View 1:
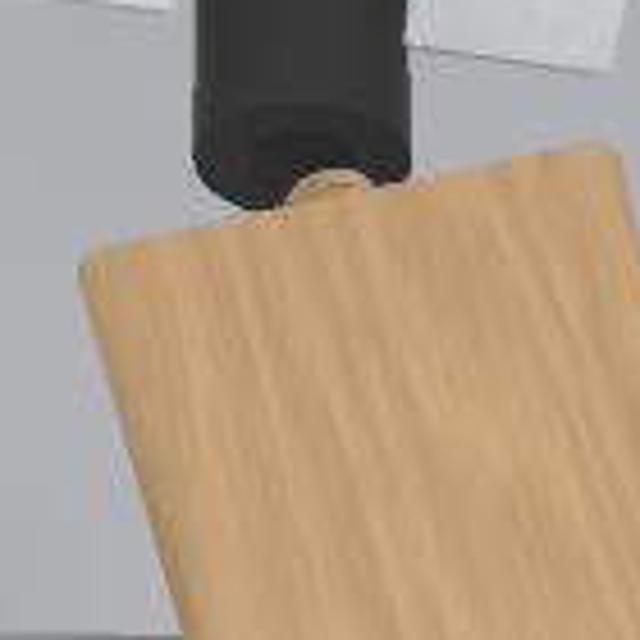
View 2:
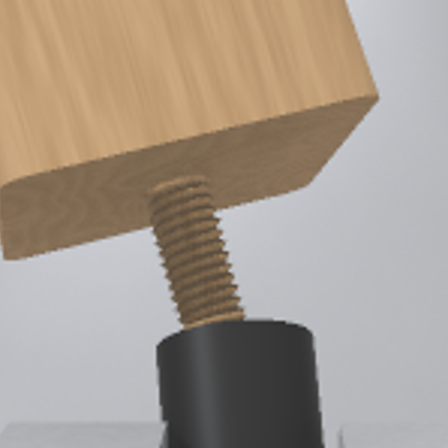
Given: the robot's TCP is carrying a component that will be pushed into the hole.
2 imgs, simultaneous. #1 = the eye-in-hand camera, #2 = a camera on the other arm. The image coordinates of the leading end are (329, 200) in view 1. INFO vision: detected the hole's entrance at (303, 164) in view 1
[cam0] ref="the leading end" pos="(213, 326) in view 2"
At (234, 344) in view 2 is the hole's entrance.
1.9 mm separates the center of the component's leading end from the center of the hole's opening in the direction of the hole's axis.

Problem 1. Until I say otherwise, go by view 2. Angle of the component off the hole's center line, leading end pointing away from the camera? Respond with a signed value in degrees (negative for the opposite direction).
11
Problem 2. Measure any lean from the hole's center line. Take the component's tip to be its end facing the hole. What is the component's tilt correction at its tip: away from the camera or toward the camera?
The tip needs 11° toward the camera.
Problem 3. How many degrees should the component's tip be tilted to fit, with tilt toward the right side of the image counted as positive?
-11°
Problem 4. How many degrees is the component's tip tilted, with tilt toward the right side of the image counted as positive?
11°
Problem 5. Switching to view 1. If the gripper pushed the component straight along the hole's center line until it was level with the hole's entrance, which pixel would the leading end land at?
(329, 171)
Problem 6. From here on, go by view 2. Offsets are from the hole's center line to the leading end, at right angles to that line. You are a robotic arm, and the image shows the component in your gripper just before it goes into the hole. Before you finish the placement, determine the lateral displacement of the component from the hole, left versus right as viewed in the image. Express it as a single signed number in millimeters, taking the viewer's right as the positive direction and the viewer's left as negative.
-1.6 mm
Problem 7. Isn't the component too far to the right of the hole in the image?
No
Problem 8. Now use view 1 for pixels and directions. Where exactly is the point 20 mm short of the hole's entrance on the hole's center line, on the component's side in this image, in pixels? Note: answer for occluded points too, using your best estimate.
(306, 469)
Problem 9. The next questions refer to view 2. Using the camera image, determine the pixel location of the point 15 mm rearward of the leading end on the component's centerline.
(165, 151)
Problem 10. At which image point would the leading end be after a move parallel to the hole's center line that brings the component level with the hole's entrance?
(215, 348)
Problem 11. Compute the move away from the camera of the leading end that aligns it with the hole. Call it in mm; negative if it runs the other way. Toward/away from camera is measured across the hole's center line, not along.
-0.8
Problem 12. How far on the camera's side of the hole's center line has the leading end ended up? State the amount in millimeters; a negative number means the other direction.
-0.8
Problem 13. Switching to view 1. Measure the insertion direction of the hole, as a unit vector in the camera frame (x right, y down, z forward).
[-0.03, -0.97, 0.23]
